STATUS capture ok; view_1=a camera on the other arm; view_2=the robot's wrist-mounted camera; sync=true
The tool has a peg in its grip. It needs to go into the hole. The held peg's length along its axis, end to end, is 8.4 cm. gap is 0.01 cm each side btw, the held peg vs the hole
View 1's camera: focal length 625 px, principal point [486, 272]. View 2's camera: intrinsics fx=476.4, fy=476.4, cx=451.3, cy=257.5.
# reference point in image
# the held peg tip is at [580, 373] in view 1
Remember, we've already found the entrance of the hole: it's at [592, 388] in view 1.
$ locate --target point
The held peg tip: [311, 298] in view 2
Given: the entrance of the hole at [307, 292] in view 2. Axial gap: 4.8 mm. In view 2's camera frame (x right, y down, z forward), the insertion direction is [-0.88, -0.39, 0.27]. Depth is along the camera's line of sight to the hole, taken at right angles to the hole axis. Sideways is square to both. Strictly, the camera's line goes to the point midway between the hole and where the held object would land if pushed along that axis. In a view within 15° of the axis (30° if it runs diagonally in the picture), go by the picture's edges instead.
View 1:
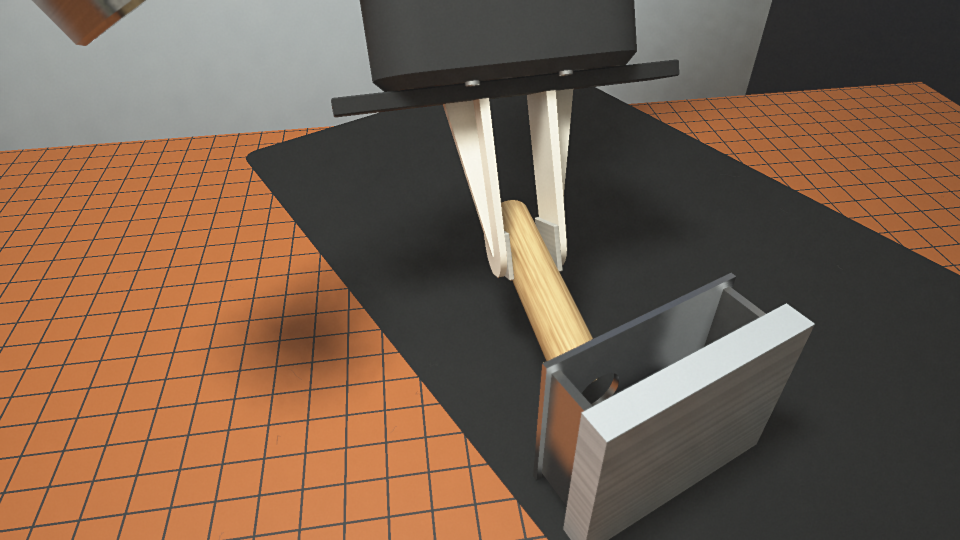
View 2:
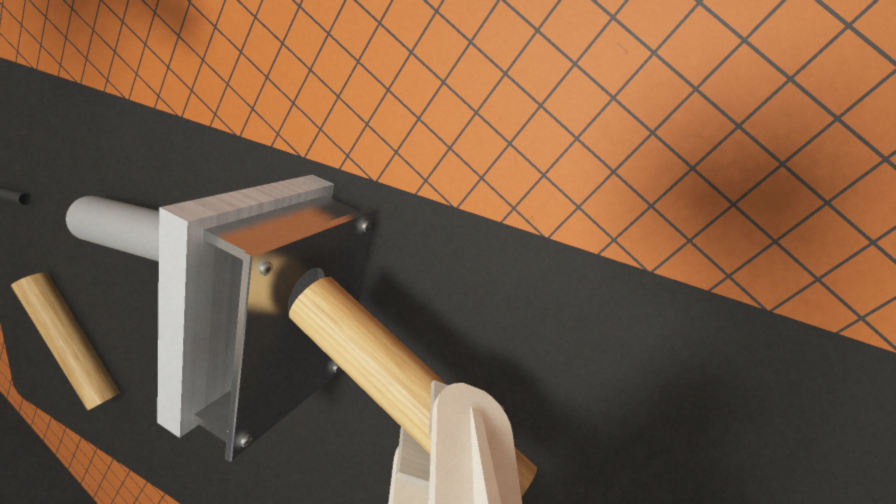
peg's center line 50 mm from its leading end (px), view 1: [533, 271]
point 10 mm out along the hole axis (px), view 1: [574, 368]
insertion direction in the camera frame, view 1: [0.51, 0.56, -0.65]
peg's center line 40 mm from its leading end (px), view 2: [403, 384]
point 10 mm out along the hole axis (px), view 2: [331, 305]
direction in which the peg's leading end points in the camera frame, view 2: [-0.75, -0.63, 0.21]
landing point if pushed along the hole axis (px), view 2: [299, 292]
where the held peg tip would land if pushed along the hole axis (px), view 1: [589, 383]
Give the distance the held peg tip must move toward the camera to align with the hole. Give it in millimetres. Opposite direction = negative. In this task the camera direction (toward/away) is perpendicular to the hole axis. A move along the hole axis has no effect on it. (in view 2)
-4.3
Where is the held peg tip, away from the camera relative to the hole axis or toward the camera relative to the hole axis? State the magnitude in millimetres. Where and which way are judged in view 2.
toward, 4.3 mm
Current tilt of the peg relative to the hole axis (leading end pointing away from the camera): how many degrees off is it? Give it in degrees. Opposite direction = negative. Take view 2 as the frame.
-6.7
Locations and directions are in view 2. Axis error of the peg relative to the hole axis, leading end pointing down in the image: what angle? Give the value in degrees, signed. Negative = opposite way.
-14.6
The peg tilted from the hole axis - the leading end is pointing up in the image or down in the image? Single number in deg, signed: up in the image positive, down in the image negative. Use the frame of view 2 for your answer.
14.6
